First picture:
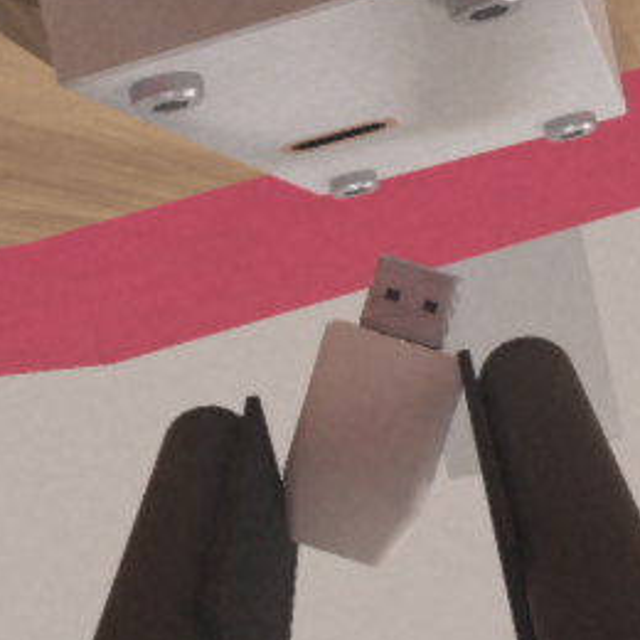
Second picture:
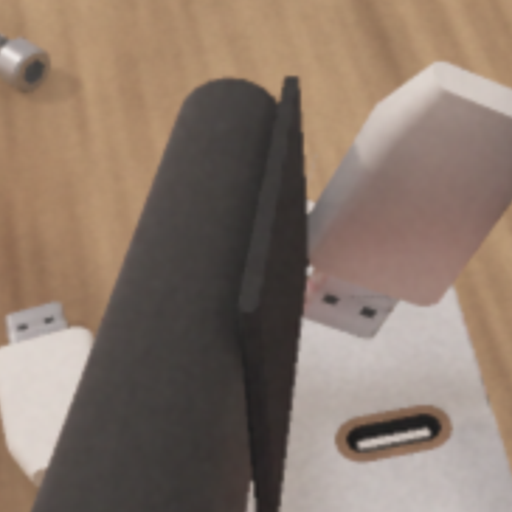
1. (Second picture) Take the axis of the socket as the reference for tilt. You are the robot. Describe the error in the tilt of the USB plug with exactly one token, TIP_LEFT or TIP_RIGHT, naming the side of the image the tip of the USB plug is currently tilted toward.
TIP_LEFT
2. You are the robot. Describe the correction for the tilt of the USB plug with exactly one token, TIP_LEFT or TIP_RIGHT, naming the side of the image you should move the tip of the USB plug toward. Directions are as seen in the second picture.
TIP_RIGHT
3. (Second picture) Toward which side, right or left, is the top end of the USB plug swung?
right
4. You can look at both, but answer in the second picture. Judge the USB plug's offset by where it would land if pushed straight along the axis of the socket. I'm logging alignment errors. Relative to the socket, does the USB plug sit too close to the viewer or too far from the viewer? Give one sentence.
It sits too far from the viewer.
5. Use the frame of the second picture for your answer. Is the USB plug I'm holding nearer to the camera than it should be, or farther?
It's farther than it should be.
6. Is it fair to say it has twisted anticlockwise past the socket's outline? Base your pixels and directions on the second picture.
No
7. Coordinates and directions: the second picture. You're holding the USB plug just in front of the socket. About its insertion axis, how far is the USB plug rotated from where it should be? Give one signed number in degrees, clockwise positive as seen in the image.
+11°
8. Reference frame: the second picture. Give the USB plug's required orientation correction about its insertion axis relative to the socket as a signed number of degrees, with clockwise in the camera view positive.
-11°
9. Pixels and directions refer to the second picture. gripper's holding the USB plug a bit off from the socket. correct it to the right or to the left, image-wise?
to the right
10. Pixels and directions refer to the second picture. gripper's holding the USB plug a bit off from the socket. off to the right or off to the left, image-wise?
to the left
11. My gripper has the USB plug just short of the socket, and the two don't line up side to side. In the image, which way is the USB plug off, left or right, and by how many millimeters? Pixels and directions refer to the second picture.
Left, 5 mm
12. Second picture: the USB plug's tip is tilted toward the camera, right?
yes
